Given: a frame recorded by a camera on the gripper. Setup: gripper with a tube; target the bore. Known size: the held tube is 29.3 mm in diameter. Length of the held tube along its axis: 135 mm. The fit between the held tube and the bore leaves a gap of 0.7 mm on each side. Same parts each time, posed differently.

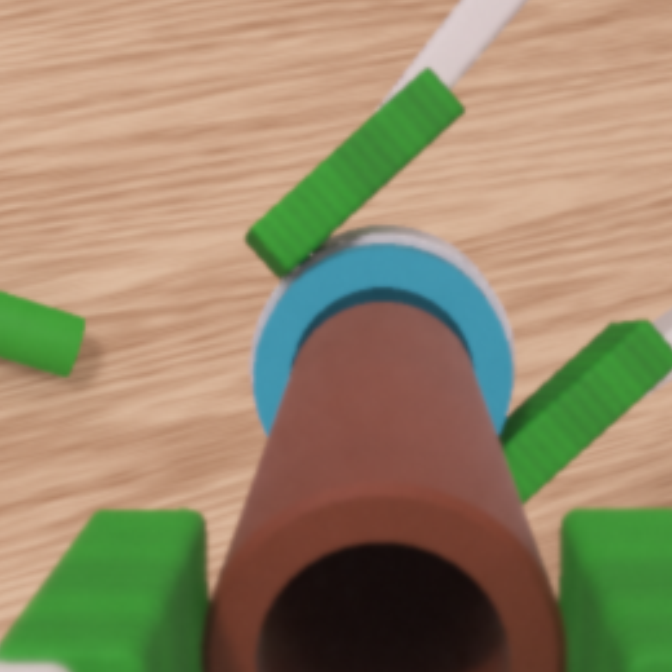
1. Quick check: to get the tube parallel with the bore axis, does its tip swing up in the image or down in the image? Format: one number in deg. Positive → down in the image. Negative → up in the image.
0

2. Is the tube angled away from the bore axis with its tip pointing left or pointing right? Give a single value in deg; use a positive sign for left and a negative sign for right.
0

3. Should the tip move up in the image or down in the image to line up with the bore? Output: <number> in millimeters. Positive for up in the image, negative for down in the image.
0.0

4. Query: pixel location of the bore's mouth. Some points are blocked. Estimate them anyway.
(381, 379)

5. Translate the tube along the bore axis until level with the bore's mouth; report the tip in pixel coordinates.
(381, 379)

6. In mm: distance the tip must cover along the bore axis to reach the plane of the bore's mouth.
Hard to tell when looking along the axis: roughly 5 to 34 mm. A side view would settle it.

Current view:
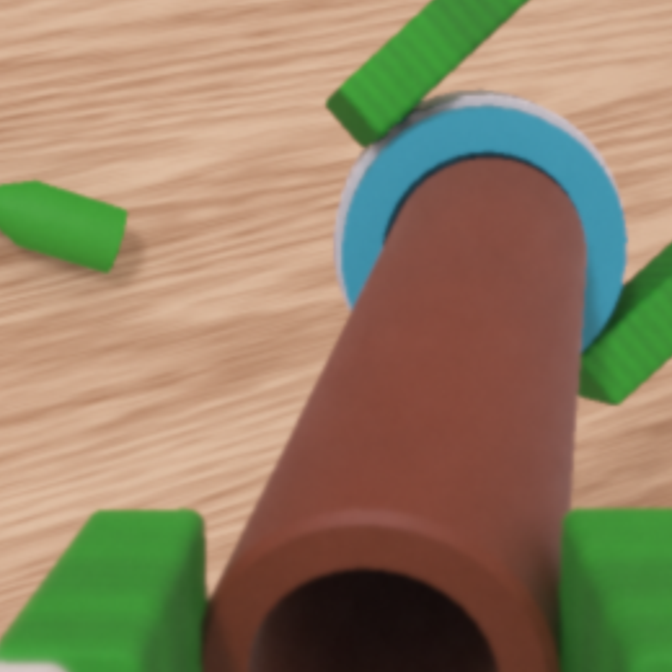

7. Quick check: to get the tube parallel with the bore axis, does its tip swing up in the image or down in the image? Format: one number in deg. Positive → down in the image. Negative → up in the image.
7

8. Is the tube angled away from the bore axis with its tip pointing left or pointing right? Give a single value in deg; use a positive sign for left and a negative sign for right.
-7

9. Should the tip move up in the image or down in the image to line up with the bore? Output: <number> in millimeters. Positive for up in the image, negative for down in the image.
-0.1

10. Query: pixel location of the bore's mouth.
(482, 254)

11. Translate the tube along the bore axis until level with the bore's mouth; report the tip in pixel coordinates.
(486, 254)

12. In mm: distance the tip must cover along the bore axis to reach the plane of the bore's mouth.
Hard to tell when looking along the axis: roughly 0 to 18 mm. A side view would settle it.

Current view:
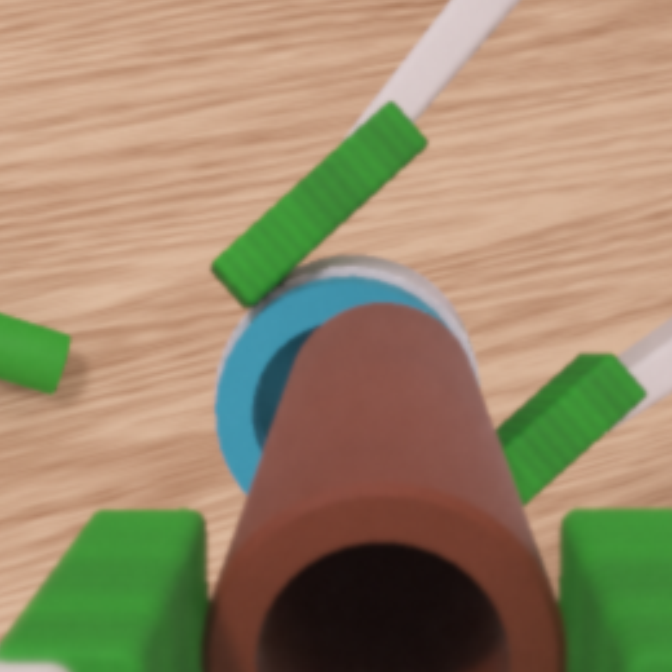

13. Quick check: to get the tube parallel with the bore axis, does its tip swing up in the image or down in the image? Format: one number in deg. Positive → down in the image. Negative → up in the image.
0

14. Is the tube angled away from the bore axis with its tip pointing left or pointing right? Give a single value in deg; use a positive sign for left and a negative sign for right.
1

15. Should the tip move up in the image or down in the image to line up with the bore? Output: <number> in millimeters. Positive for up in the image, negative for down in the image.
-5.4

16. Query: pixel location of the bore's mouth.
(344, 414)

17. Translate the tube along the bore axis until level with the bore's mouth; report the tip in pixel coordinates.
(382, 382)

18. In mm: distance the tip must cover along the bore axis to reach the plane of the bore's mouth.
Hard to tell when looking along the axis: roughly 2 to 31 mm. A side view would settle it.

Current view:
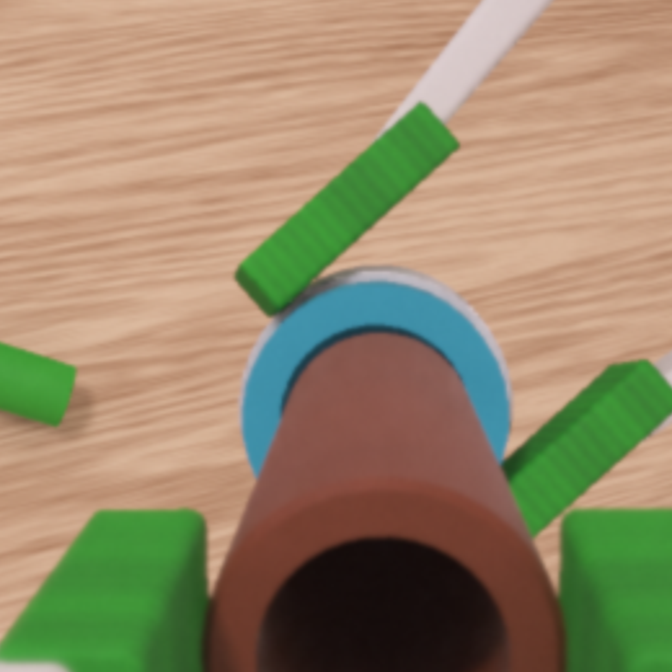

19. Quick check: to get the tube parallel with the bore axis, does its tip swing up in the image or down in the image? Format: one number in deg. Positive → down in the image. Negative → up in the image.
0

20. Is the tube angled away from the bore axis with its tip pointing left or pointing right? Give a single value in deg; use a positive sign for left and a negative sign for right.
0

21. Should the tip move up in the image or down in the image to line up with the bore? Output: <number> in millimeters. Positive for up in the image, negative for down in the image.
0.1

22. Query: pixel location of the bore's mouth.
(374, 419)

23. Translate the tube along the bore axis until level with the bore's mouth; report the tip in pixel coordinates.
(378, 420)

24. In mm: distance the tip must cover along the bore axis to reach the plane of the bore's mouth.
Hard to tell when looking along the axis: roughly 0 to 24 mm. A side view would settle it.

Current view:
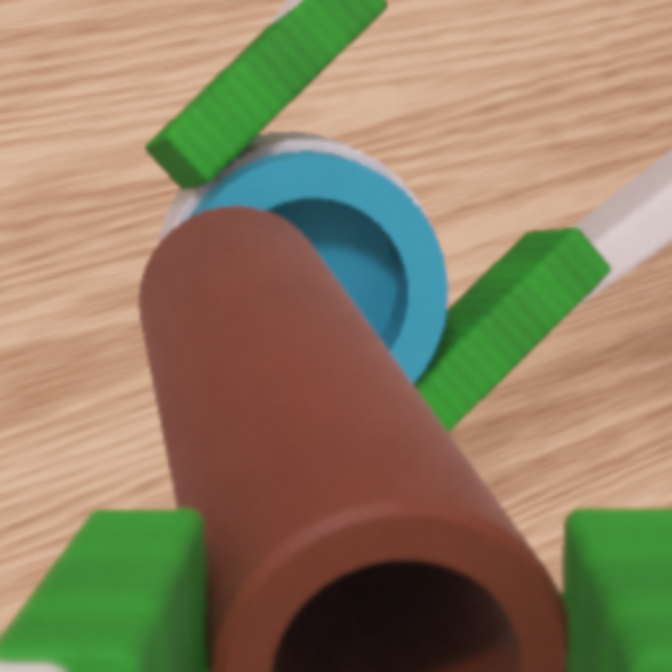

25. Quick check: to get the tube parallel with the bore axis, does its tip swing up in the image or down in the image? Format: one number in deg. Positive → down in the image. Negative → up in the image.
4

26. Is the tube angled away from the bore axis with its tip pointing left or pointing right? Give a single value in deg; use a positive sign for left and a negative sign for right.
2

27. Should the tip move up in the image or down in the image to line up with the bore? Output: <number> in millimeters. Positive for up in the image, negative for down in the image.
0.1

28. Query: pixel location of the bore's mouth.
(311, 297)

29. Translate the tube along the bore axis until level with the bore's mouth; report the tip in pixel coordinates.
(232, 298)

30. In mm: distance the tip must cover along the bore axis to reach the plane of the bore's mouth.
Hard to tell when looking along the axis: roughly 0 to 19 mm. A side view would settle it.

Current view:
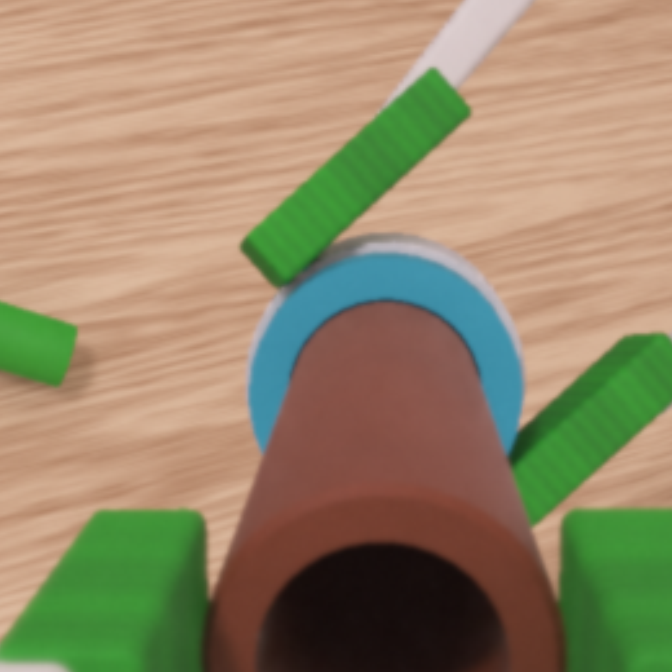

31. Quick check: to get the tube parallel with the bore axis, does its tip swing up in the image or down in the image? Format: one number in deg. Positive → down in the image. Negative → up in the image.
0

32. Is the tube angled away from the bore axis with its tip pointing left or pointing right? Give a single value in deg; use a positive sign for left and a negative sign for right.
0

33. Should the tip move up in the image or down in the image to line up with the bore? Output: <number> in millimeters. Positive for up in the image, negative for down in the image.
-0.3

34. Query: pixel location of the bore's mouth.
(384, 396)

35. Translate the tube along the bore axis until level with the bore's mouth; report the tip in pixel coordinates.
(384, 394)

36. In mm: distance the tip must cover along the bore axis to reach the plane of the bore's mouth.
Hard to tell when looking along the axis: roughly 0 to 18 mm. A side view would settle it.

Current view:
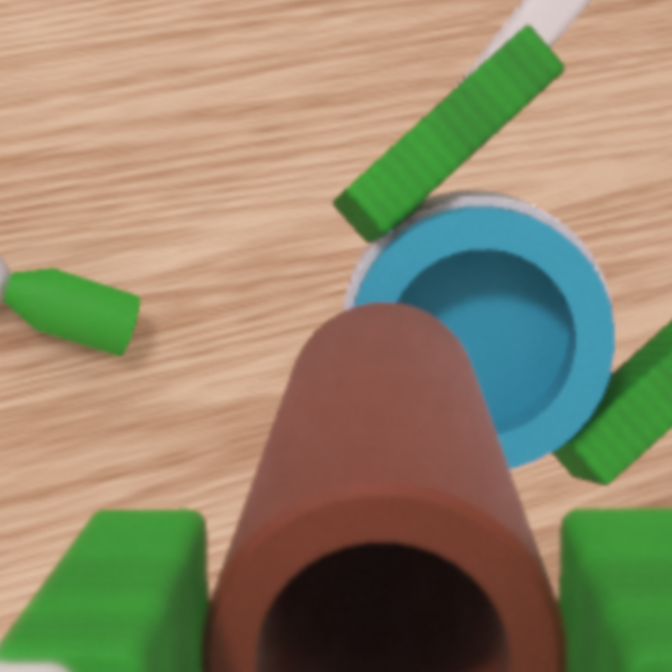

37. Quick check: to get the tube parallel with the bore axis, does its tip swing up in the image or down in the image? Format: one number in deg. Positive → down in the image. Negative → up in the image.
0

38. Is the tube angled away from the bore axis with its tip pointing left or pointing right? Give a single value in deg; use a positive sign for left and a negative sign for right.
0

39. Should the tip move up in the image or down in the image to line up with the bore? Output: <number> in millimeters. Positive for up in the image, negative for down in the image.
6.5

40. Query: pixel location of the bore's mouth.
(480, 343)

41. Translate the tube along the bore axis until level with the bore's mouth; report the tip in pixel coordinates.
(381, 382)

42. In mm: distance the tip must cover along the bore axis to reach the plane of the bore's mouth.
Hard to tell when looking along the axis: roughly 2 to 31 mm. A side view would settle it.
